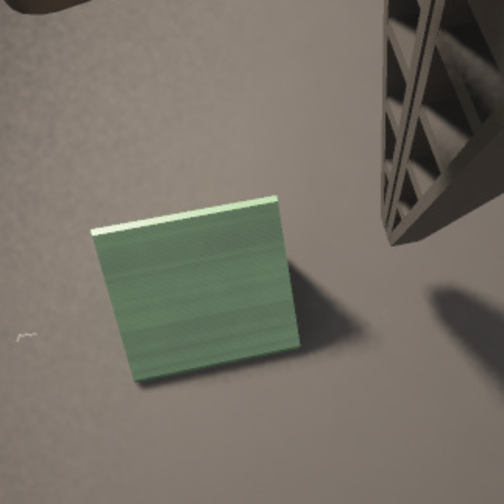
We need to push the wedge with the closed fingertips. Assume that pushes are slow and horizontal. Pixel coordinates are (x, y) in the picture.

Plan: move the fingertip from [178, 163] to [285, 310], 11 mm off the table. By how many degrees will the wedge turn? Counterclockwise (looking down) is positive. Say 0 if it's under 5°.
-51

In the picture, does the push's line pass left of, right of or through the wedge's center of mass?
Right of it

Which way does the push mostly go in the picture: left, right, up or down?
down
